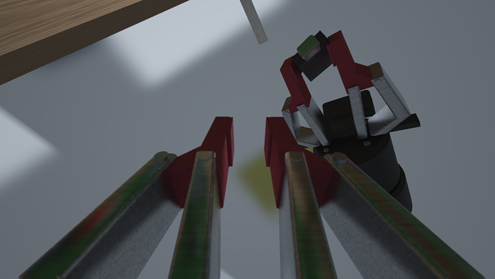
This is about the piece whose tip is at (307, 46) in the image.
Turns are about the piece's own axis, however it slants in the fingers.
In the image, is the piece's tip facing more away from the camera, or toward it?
toward
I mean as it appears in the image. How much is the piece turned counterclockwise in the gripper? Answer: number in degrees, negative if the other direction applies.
+22
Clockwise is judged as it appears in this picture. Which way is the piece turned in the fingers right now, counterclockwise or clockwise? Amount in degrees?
counterclockwise, 22 degrees
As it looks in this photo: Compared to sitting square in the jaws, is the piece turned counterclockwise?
yes
